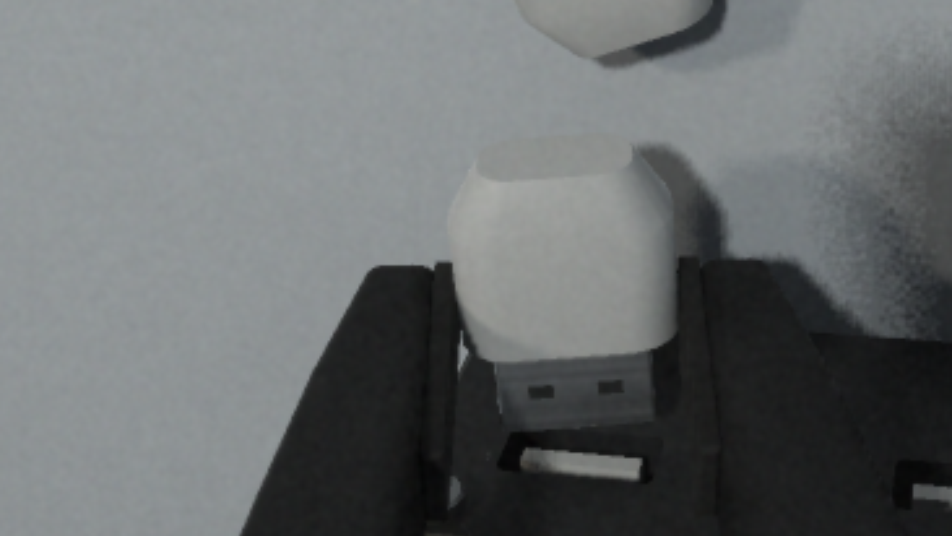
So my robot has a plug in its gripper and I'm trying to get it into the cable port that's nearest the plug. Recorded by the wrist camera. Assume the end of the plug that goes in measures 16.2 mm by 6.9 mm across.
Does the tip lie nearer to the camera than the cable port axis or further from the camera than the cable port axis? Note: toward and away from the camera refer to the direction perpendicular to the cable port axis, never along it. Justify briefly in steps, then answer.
Tip at (579, 408), cable port at (580, 453)
Gap along the axis ≈ 5.0 mm
Pushed straight in, it lands at (583, 446)
Its miss has a component of 7.4 px further from the camera
Scale that way ≈ 5.97 px/mm
Offset = 7.4 / 5.97 = 1.2 mm
So: Further
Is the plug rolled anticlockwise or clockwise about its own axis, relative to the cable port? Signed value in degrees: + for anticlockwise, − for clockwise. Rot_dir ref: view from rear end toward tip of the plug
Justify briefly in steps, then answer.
Across its tip, its midline runs from (502, 414) to (655, 402)
Matched to the cable port, that would run from (505, 402) to (654, 415)
So it's rolled about 15° anticlockwise
So: 15
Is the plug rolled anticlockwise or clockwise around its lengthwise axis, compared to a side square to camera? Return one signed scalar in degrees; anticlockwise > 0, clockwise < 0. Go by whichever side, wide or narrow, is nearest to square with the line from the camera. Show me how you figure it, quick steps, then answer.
Across its tip, its midline runs from (502, 414) to (655, 402)
Square to the camera, that would run from (502, 416) to (655, 400)
So it's rolled about 3° clockwise
So: -3
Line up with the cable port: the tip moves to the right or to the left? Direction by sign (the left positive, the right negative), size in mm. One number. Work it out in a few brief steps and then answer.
Tip at (579, 408), cable port at (580, 453)
Gap along the axis ≈ 5.0 mm
Pushed straight in, it lands at (583, 446)
Its miss has a component of 3.6 px to the right
Scale that way ≈ 9.39 px/mm
Offset = 3.6 / 9.39 = 0.4 mm
So: 0.4
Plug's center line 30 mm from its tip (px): (554, 158)
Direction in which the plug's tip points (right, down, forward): [0.08, 0.88, 0.46]
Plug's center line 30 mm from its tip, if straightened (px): (553, 160)
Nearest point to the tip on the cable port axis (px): (576, 416)
